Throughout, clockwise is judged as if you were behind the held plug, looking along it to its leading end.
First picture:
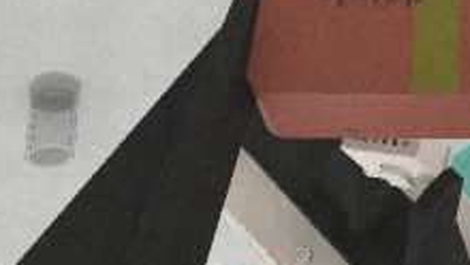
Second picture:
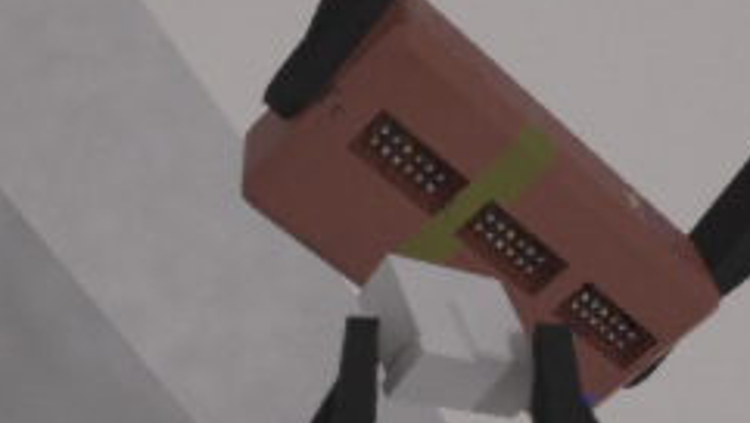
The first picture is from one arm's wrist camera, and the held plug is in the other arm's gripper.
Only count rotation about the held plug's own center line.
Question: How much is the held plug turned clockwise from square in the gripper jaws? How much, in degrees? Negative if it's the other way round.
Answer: +32
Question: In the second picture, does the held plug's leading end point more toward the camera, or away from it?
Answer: Away
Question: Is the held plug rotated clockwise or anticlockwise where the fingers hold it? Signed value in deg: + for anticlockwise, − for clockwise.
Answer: -32
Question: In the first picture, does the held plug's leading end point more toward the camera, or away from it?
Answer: Toward
